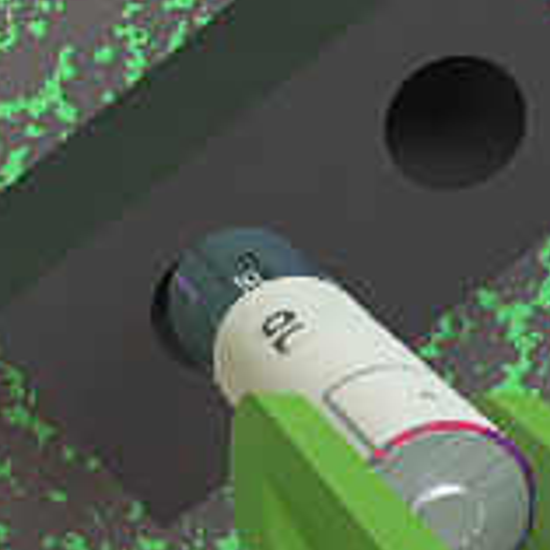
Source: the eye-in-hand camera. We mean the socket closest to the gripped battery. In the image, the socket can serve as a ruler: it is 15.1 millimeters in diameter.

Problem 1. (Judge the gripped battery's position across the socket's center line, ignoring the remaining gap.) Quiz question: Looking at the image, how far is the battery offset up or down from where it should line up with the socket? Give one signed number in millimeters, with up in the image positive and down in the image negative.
+10 mm

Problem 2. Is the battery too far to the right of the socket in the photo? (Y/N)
N

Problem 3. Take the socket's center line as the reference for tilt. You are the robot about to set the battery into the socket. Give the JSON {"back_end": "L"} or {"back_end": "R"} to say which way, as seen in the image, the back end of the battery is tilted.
{"back_end": "R"}

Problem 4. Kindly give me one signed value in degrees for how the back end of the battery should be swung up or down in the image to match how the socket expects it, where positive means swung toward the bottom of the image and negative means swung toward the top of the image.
+2°

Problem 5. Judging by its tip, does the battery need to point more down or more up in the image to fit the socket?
up
